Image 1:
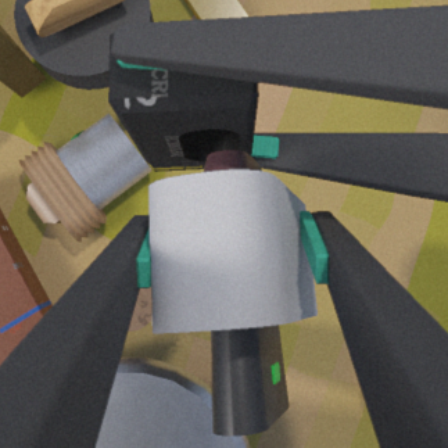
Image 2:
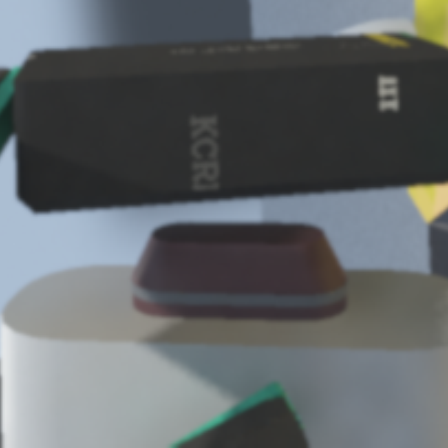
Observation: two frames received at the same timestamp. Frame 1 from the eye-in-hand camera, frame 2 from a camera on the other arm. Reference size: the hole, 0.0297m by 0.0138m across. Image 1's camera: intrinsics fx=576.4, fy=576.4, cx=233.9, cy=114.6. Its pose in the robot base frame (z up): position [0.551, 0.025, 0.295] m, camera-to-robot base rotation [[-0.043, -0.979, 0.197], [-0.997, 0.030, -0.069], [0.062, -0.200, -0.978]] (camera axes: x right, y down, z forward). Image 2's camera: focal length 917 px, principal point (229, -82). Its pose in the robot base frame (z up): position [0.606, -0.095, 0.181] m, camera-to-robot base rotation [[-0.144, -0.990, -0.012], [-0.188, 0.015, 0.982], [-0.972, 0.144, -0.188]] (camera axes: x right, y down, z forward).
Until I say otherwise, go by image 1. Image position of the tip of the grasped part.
(235, 161)

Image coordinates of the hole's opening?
(210, 147)

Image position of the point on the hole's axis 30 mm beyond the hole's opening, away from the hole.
(215, 278)

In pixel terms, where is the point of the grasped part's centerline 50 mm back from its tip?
(253, 404)

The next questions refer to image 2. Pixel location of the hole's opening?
(260, 179)

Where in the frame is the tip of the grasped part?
(237, 232)

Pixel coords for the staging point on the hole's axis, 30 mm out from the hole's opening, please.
(268, 410)

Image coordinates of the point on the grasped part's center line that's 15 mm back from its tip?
(240, 355)

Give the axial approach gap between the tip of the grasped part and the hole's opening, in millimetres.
4.8 mm

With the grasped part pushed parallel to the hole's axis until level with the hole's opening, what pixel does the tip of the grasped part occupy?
(235, 193)

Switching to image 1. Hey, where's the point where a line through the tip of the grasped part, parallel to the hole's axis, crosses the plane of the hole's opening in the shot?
(234, 141)

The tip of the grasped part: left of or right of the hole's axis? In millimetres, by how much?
Right, 5.6 mm

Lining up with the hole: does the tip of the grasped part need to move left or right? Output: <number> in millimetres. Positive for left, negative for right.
5.6

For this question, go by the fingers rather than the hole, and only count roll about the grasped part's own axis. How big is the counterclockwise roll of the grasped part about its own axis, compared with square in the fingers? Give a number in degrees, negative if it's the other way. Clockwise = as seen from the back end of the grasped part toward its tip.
15

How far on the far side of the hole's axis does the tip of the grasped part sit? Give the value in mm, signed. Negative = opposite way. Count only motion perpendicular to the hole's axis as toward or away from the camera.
-4.1

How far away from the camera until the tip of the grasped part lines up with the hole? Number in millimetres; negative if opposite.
4.1

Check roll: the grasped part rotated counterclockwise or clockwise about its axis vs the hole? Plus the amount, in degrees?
Counterclockwise, 15 degrees

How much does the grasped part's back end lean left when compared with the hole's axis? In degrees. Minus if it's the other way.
-1

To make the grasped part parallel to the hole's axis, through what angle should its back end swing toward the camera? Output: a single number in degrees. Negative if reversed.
0
